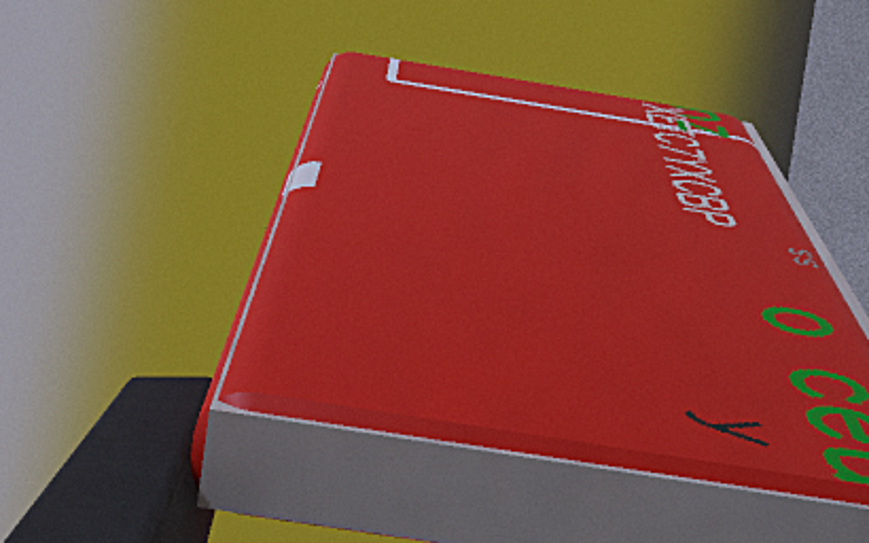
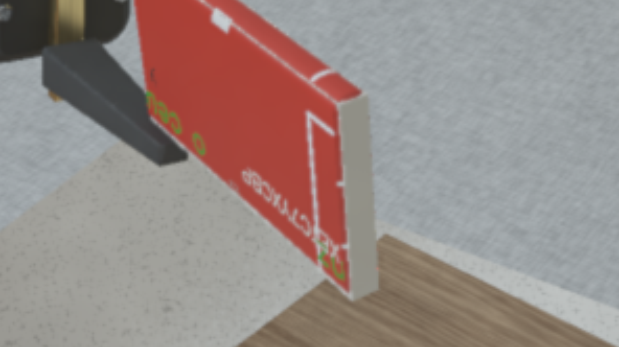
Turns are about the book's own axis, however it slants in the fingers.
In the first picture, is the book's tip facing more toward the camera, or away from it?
away
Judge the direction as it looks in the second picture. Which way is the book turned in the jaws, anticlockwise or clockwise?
anticlockwise
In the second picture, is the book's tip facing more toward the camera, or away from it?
toward
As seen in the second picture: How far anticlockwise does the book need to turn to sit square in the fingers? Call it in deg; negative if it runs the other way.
-10
